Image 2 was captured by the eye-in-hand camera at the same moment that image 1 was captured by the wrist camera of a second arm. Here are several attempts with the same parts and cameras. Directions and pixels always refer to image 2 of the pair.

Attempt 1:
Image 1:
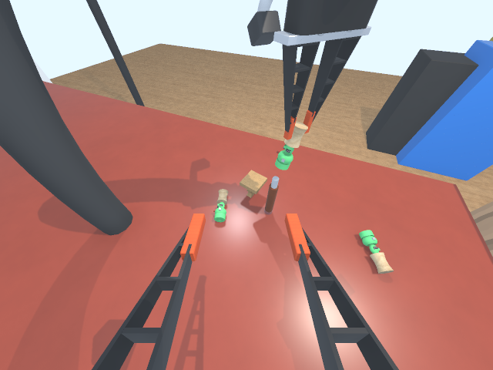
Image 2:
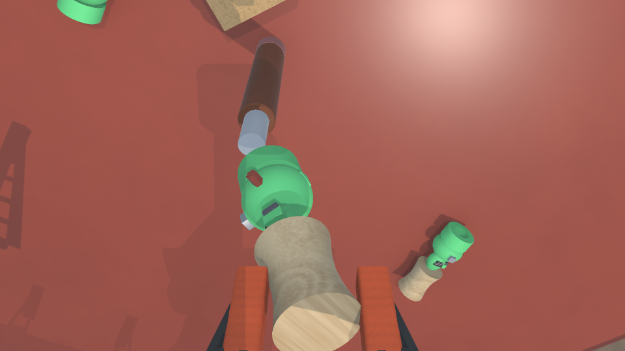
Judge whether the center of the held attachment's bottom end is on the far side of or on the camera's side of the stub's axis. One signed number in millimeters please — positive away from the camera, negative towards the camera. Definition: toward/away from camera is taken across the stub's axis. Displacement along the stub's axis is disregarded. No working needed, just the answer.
-4.8
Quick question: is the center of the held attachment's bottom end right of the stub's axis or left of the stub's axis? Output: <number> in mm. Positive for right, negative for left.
7.9
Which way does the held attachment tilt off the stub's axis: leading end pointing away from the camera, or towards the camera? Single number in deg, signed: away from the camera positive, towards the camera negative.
4
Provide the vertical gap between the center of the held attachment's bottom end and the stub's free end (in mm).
23.3 mm

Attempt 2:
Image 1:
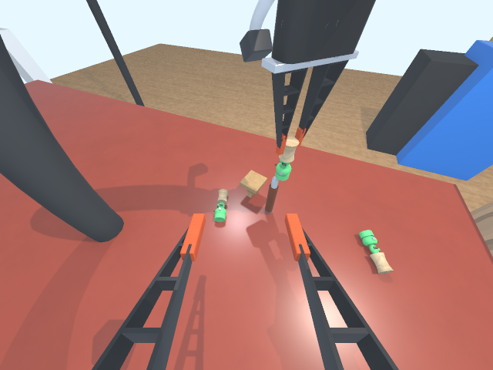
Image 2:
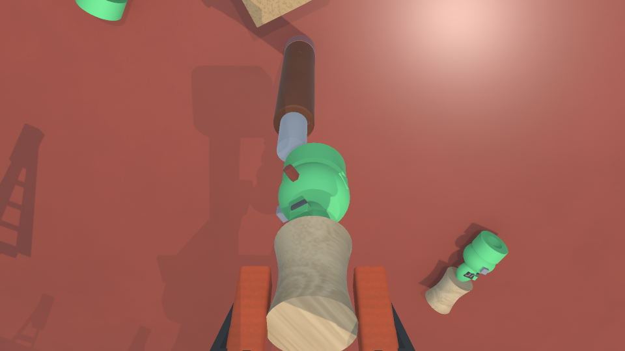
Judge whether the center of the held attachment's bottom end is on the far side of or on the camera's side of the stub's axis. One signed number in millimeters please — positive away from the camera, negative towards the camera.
3.2
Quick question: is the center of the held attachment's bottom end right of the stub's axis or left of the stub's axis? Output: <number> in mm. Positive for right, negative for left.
8.5
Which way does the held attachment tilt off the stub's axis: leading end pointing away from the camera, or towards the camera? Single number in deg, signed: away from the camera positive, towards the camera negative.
0
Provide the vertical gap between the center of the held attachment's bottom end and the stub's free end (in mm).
6.4 mm
